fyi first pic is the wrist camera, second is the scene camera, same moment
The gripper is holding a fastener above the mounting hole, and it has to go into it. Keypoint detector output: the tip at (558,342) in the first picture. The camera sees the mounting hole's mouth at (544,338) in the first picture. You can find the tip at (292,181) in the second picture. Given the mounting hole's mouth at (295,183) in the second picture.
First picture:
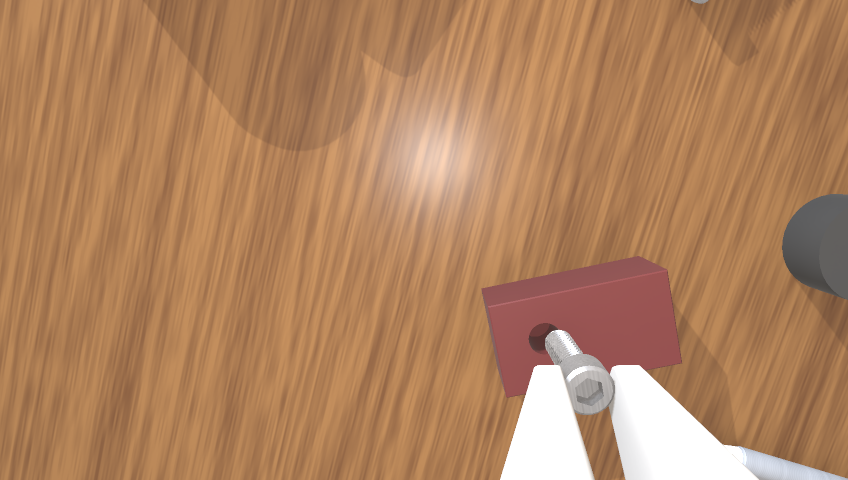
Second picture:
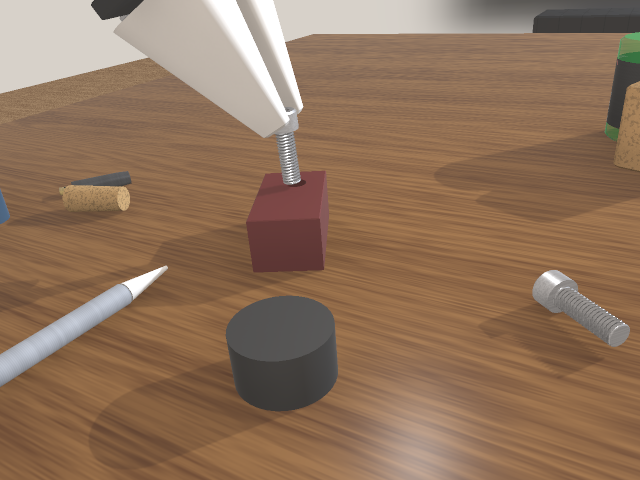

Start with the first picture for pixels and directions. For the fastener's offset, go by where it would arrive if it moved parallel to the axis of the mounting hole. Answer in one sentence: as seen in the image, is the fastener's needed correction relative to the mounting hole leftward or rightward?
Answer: Its needed correction is leftward.

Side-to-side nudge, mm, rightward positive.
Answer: -3.3 mm

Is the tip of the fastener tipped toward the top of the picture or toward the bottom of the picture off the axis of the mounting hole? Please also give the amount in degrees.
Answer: Up, 3°

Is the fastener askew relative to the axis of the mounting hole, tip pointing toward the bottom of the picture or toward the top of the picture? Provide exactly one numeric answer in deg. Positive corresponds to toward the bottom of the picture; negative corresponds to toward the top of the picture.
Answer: -3
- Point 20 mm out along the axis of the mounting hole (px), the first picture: (560,363)
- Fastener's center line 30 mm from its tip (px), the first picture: (588,390)
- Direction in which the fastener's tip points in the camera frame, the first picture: [0.00, -0.19, 0.98]
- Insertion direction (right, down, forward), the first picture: [0.02, -0.14, 0.99]
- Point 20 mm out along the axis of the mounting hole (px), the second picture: (291,138)
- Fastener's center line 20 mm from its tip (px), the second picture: (285,136)
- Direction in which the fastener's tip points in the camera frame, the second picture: [0.12, 0.88, 0.46]
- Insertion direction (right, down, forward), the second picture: [0.07, 0.89, 0.46]
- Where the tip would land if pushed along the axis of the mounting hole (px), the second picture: (292,185)
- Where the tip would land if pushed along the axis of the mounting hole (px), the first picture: (556,339)

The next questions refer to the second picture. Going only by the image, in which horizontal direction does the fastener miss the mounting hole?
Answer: Leftward
